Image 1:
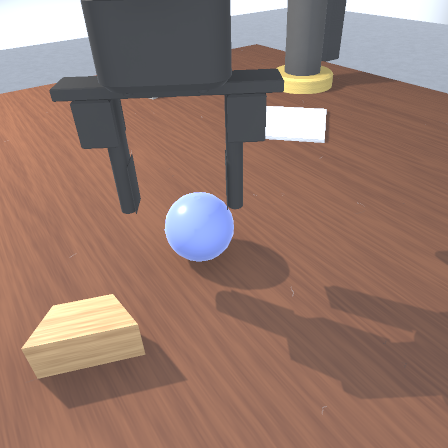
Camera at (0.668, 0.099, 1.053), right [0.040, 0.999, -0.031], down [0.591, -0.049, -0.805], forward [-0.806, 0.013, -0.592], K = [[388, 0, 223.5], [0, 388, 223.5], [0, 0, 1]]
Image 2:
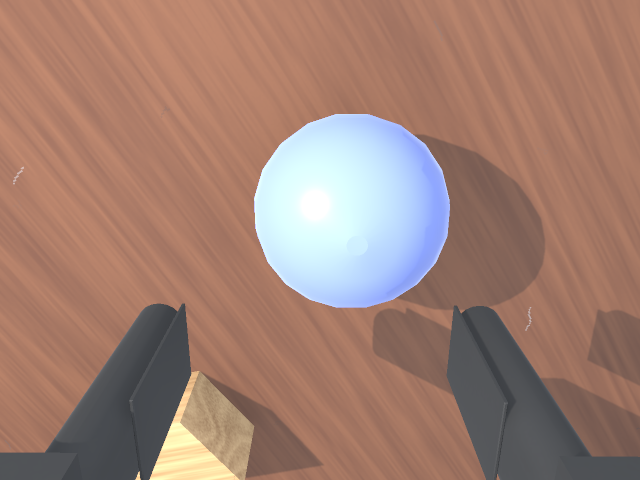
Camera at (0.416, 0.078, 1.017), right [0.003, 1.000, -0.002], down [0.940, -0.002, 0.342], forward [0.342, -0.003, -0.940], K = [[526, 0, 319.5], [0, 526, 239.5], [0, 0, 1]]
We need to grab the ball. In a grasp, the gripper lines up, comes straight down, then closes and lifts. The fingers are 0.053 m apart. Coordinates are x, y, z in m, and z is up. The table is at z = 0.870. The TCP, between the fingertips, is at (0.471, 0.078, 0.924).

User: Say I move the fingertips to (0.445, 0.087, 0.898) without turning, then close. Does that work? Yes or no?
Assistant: Yes

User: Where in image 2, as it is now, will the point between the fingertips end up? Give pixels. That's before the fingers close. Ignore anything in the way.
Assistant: (357, 180)

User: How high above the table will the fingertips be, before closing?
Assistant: 0.028 m
